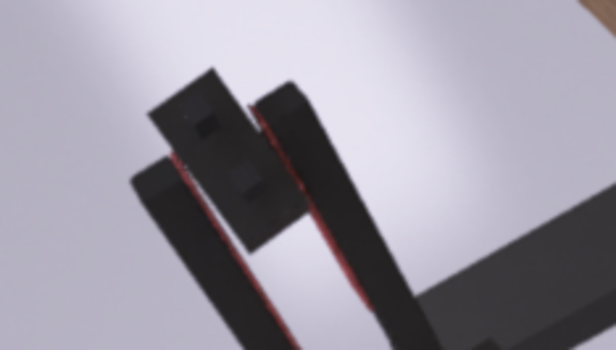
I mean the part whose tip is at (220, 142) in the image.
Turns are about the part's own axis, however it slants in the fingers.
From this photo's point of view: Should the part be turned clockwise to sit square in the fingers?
Yes
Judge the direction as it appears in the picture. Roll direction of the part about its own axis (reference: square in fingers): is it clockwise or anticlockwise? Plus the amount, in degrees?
4° anticlockwise
